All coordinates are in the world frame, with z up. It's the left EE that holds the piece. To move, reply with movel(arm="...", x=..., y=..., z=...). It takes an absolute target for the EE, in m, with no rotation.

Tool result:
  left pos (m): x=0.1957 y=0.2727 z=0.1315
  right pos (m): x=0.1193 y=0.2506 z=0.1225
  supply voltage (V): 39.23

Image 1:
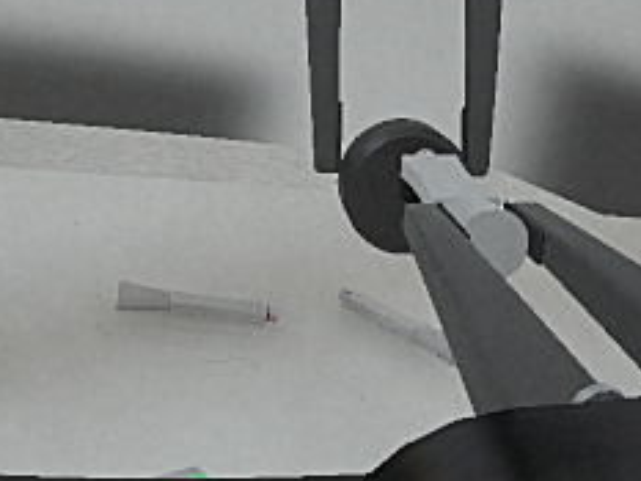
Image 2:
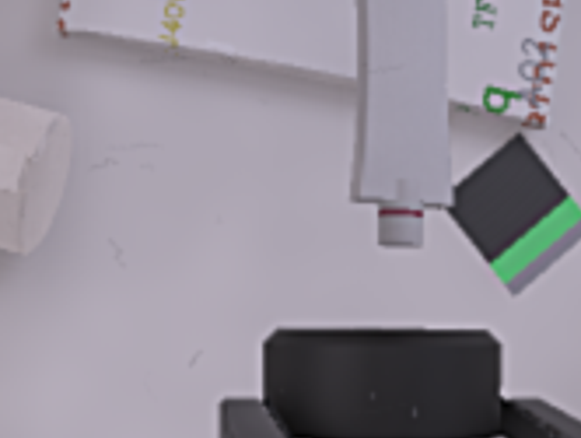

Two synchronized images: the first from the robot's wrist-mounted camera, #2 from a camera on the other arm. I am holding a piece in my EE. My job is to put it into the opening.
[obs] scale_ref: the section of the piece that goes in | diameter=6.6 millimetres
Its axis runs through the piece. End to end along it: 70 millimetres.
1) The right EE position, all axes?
x=0.1193 y=0.2506 z=0.1225

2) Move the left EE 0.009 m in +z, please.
movel(arm="left", x=0.1957, y=0.2727, z=0.1405)
